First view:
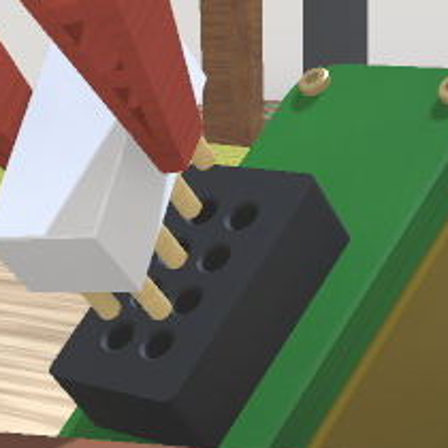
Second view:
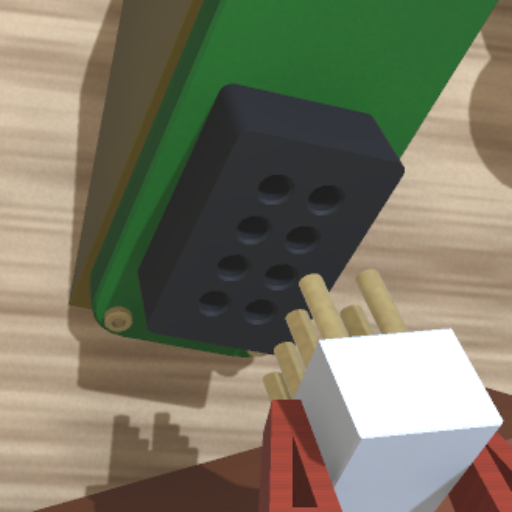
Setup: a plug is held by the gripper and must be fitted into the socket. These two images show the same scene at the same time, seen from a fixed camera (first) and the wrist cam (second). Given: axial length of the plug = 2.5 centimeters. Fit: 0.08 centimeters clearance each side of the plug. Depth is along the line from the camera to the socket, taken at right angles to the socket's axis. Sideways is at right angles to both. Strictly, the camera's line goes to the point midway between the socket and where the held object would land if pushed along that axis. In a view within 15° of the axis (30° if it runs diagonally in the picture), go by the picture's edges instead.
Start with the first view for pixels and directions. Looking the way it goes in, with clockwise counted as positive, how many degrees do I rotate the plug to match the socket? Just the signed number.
+14.1
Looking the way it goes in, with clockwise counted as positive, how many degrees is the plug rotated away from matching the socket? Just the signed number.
-14.1
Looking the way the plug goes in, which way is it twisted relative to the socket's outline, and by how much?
Counterclockwise, 14.1°
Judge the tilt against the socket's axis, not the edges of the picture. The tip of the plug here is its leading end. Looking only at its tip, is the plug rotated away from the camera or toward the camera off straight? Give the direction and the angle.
Away from the camera, 10.3°
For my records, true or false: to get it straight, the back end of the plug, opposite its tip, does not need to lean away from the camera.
False
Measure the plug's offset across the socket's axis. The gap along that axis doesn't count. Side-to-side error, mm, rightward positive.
0.9 mm
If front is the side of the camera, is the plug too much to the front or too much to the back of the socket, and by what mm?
Too much to the front, 5.9 mm.
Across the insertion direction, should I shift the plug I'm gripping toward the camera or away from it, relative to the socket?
I should shift it away from the camera.
